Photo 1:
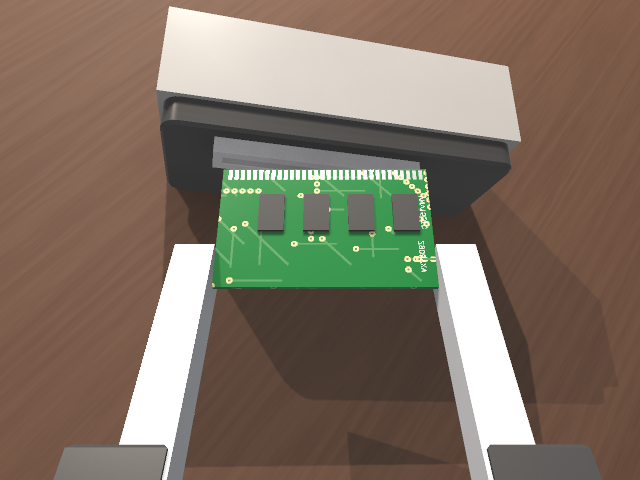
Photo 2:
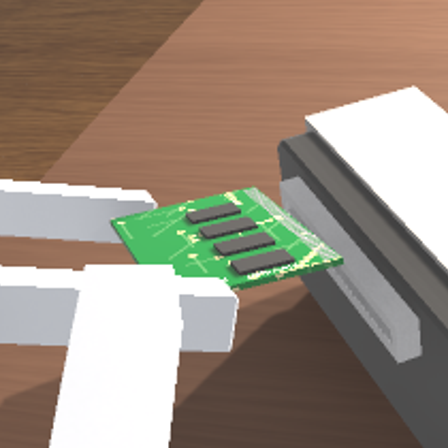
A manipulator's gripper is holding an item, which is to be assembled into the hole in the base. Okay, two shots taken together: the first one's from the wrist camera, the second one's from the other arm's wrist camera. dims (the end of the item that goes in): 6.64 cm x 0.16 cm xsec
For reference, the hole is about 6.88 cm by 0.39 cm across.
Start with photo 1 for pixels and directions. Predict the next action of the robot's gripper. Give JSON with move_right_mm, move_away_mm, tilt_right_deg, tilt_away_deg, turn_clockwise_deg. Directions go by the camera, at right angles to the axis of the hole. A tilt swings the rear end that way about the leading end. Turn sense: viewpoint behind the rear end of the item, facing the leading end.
{"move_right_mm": -2.3, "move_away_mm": 15.4, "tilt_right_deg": 0, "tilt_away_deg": 4, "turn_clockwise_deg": 13}
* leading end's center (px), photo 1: (324, 170)
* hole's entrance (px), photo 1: (318, 171)
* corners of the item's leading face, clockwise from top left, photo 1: (227, 169), (422, 169), (421, 172), (228, 171)
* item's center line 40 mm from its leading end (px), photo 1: (325, 284)
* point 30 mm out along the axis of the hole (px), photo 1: (317, 248)
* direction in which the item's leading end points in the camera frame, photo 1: [0.00, -0.90, 0.43]
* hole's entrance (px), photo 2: (333, 264)
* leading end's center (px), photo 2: (294, 221)
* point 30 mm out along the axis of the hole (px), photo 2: (223, 300)
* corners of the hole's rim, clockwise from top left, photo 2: (284, 198), (390, 330), (391, 343), (286, 209)
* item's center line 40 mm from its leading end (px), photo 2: (139, 258)
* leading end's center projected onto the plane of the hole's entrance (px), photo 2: (325, 211)
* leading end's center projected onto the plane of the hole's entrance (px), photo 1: (324, 149)
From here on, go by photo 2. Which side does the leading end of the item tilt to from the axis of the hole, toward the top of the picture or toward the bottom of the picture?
down
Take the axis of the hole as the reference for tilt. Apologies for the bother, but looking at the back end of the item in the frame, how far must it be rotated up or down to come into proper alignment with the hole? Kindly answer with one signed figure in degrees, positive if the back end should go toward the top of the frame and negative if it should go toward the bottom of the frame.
-4°
